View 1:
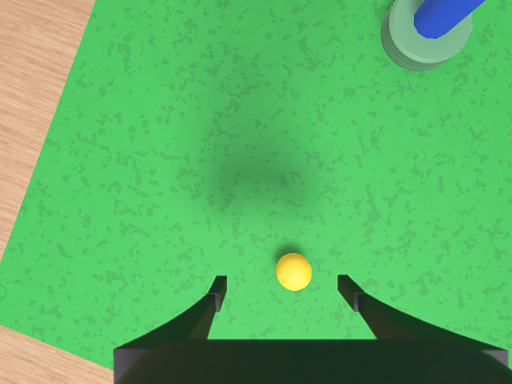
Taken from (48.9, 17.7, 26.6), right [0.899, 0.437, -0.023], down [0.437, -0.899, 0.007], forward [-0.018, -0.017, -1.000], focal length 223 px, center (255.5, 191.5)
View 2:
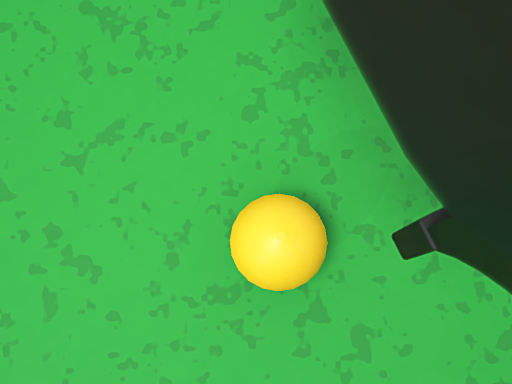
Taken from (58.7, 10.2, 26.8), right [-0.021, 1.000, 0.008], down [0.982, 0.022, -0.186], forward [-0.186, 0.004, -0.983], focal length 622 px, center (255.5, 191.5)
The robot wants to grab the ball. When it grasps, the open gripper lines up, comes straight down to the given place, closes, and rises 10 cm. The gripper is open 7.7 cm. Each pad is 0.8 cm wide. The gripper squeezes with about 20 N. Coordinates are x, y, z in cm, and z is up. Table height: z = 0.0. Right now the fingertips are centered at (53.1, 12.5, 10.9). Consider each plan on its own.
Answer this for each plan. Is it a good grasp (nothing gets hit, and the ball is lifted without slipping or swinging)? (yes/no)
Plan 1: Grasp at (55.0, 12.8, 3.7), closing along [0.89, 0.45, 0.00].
no
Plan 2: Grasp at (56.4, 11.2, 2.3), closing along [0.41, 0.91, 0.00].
yes
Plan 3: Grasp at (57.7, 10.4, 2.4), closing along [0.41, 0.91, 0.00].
no
